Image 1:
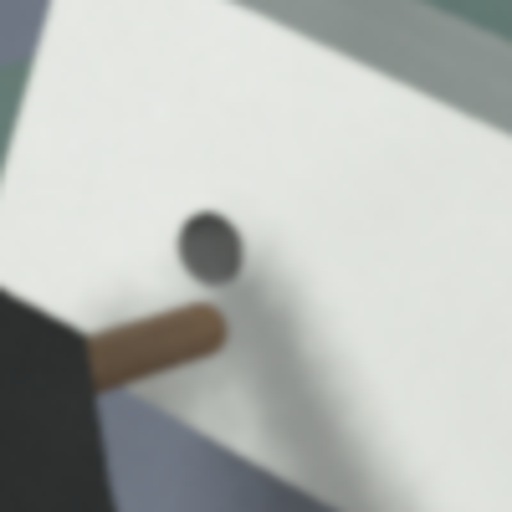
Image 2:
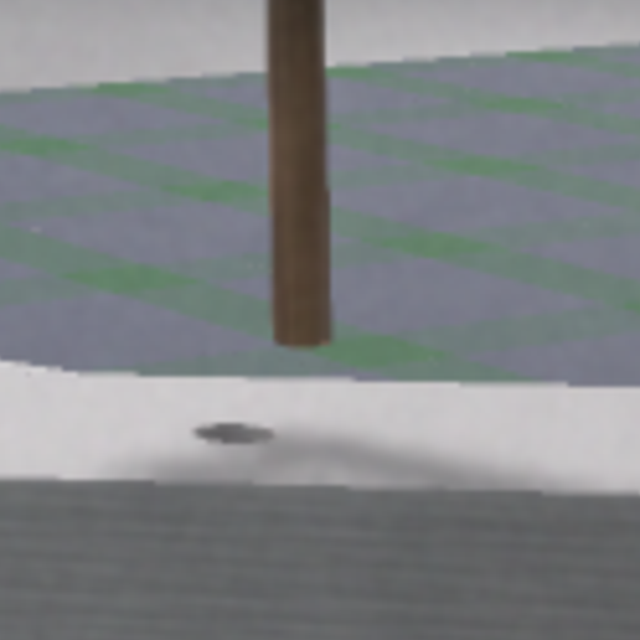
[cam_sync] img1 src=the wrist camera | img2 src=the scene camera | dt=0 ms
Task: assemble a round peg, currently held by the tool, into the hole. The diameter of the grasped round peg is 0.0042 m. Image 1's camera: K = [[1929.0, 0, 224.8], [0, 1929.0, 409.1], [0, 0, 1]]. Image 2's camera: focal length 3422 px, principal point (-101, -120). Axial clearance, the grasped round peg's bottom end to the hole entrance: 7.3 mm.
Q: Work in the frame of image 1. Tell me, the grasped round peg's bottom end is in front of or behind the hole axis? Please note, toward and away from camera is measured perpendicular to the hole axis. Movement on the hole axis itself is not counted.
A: In front
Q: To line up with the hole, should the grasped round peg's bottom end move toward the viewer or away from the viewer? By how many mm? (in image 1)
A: 1.2 mm away
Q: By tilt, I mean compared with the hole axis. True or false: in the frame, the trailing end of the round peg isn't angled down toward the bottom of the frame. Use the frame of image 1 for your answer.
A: True
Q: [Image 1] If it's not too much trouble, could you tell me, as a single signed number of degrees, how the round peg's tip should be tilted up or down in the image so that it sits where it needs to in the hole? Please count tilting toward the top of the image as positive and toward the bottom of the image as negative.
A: +4°
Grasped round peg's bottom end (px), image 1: (203, 328)
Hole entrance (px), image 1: (210, 248)
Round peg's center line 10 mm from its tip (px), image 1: (133, 351)
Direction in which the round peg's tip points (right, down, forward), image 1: [0.49, -0.19, 0.85]
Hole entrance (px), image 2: (233, 433)
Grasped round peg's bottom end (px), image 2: (302, 343)
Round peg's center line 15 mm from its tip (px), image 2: (297, 133)
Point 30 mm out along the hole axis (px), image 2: (239, 20)
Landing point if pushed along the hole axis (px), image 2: (301, 444)
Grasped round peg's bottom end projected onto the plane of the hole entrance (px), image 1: (249, 307)
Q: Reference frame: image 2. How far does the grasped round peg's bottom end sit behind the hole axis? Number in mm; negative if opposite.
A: -2.7
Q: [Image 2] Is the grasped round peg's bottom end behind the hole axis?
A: No
